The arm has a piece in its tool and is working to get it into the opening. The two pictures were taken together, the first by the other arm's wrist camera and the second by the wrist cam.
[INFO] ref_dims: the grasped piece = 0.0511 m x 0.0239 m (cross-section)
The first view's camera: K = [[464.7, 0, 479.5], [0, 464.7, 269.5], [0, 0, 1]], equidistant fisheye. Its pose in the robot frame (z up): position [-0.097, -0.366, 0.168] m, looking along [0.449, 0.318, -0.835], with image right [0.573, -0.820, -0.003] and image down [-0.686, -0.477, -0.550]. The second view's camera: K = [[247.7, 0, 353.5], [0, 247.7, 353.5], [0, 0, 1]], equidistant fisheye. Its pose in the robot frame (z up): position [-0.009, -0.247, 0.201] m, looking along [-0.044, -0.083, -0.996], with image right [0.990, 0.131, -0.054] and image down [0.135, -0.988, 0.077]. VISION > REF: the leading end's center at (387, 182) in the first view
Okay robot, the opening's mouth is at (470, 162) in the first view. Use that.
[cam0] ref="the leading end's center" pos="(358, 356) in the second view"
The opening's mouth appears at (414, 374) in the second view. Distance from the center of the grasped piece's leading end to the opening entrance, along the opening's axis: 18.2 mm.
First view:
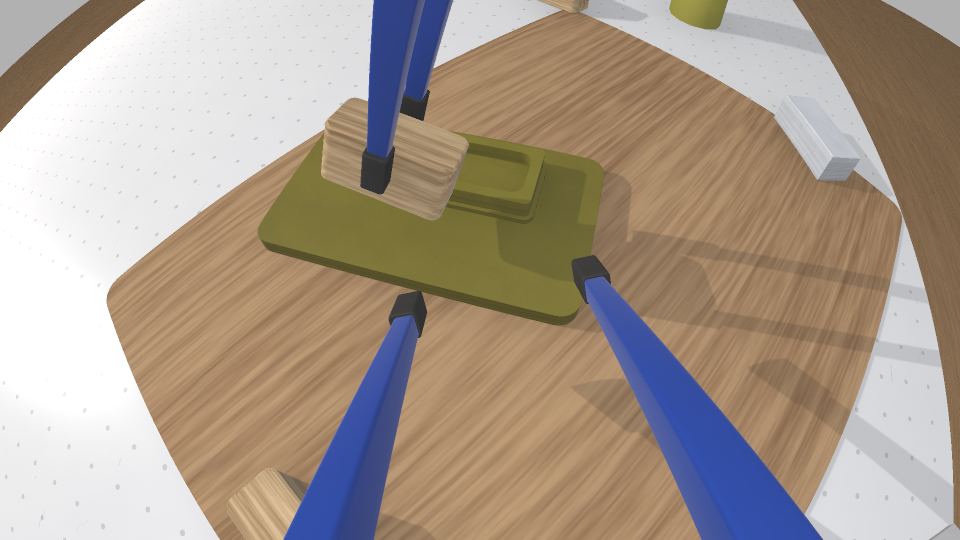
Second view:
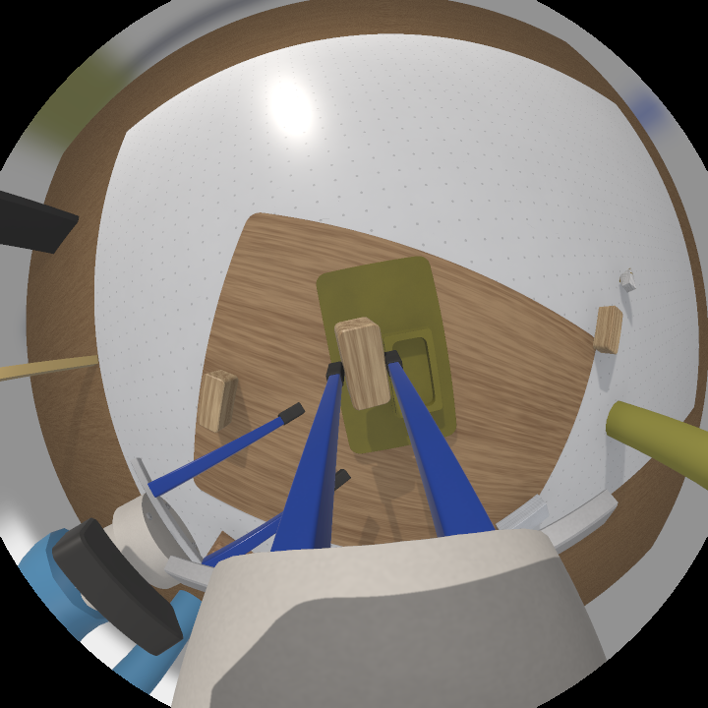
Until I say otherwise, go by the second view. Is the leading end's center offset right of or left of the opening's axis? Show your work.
Leading end at (358, 356), opening at (414, 374)
Gap along the axis ≈ 18.2 mm
Pushed straight in, it lands at (359, 354)
Its miss has a component of 55.8 px left
Scale that way ≈ 1.34 px/mm
Offset = 55.8 / 1.34 = 41.6 mm
So: Left
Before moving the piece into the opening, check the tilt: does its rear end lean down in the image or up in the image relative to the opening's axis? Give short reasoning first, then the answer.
Leading end at (358, 356)
20 mm back along its center line: (364, 366)
If it were straight, that would be at (357, 359)
The difference has a component of 7.4 px down in the image
At about 1.69 px/mm, that's 7.4 / 1.69 = 4.4 mm
Its rear end leans asin(4.4 / 20) = 13° that way, so its leading end points up in the image
So: Down
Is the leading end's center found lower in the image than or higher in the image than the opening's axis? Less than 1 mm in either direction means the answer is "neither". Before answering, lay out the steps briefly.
Leading end at (358, 356), opening at (414, 374)
Gap along the axis ≈ 18.2 mm
Pushed straight in, it lands at (359, 354)
Its miss has a component of 20.2 px up in the image
Scale that way ≈ 1.34 px/mm
Offset = 20.2 / 1.34 = 15.1 mm
So: Higher
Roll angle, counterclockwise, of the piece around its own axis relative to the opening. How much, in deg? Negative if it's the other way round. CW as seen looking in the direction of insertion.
1
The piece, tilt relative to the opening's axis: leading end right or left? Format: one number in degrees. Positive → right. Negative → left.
-12
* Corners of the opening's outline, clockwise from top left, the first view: (426, 135), (533, 154), (520, 194), (406, 171)
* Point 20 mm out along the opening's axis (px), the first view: (469, 129)
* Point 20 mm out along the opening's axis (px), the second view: (420, 379)
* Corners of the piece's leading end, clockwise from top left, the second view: (334, 324), (367, 317), (379, 384), (349, 392)
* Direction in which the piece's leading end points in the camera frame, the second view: [-0.16, -0.29, 0.94]
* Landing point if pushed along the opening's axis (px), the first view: (393, 211)
